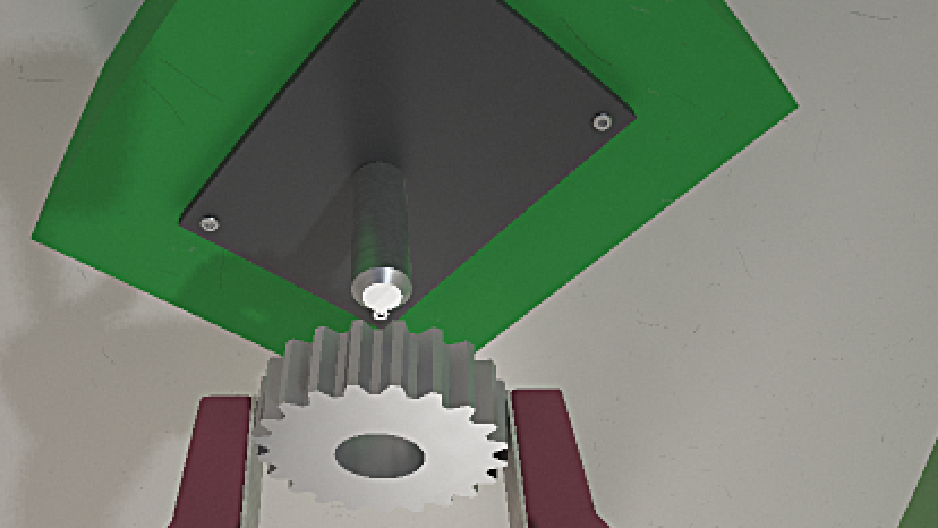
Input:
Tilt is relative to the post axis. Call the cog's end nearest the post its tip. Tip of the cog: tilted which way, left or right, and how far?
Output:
4° to the right

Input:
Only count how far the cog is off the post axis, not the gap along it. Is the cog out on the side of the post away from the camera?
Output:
No

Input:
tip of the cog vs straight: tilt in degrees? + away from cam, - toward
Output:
-5°

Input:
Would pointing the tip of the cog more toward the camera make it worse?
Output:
Yes

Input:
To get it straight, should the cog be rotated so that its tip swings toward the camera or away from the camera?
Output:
Away from the camera
